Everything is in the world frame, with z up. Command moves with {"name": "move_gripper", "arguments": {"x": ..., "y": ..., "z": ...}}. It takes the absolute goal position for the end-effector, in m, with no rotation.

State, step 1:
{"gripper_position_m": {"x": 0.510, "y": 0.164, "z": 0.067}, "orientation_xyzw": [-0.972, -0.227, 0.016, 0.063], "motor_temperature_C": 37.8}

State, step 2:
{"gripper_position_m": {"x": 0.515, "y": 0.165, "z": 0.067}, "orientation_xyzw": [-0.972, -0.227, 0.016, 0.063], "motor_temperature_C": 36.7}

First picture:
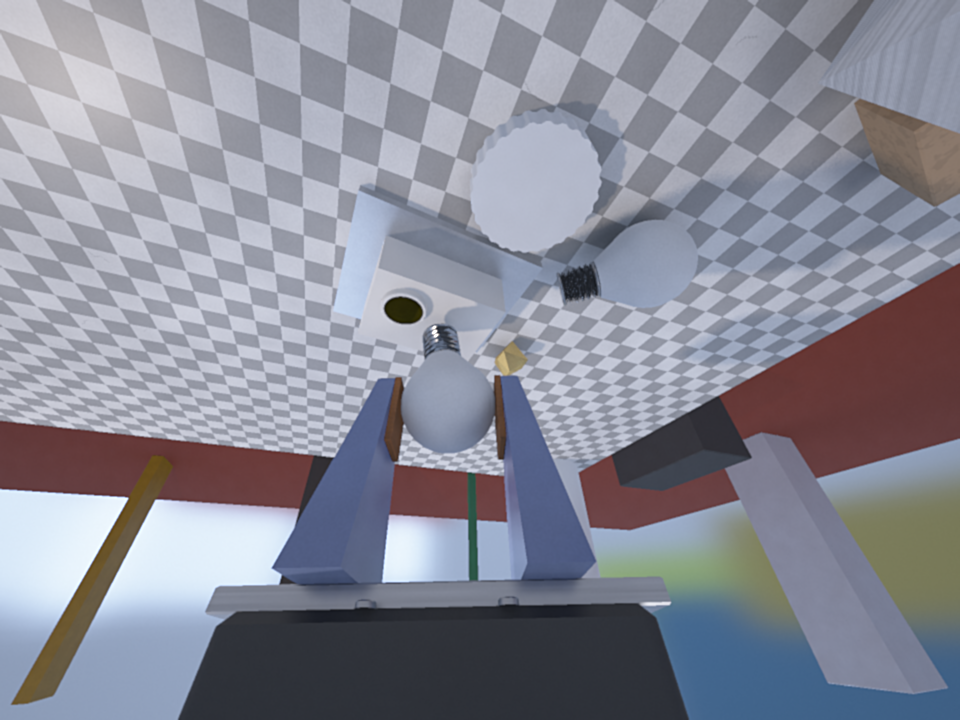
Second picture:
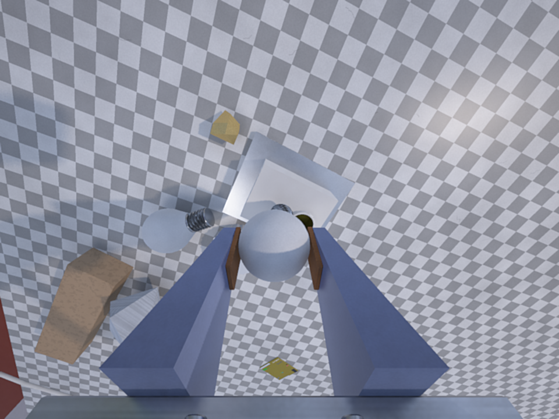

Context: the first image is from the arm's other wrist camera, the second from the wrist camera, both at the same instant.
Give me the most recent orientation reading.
[-0.972, -0.227, 0.016, 0.063]
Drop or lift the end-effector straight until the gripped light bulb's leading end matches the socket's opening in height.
{"name": "move_gripper", "arguments": {"x": 0.515, "y": 0.165, "z": 0.062}}
